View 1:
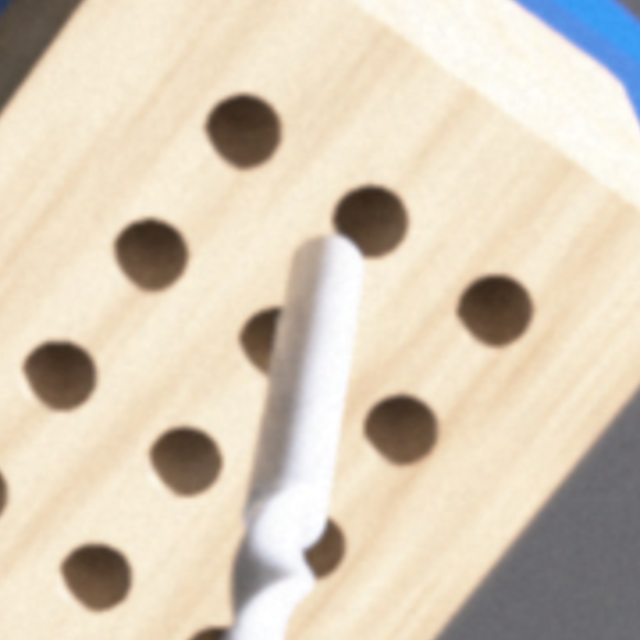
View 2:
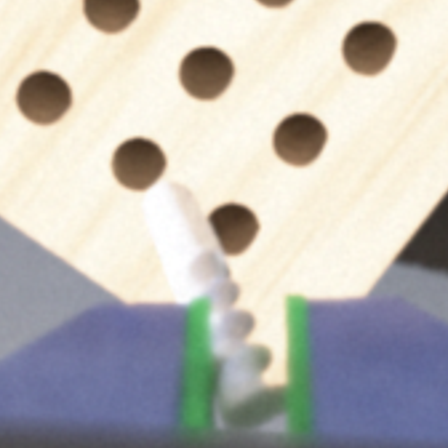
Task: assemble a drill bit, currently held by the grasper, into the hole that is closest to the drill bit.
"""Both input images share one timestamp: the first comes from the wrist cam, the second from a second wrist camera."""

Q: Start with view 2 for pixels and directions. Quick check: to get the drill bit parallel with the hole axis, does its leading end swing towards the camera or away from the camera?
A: Towards

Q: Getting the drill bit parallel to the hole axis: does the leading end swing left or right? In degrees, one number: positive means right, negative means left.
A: +5

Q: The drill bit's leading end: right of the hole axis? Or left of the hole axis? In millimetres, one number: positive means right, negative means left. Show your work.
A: Leading end at (171, 205), hole at (139, 164)
Gap along the axis ≈ 8.0 mm
Pushed straight in, it lands at (174, 170)
Its miss has a component of 36.4 px right
Scale that way ≈ 15.89 px/mm
Offset = 36.4 / 15.89 = 2.3 mm
=> +2.3
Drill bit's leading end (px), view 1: (326, 264)
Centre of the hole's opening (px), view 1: (370, 222)
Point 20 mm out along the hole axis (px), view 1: (389, 358)
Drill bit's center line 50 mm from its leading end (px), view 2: (250, 388)
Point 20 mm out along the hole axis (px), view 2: (124, 258)
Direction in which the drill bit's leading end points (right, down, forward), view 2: [-0.09, -0.15, 0.98]
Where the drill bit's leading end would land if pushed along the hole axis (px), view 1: (321, 213)

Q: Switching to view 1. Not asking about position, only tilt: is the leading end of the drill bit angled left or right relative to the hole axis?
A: Right

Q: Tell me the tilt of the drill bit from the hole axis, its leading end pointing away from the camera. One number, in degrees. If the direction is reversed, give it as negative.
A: -6

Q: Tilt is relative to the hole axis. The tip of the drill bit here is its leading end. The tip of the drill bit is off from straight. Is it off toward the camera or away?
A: toward

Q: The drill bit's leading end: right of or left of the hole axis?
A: Left
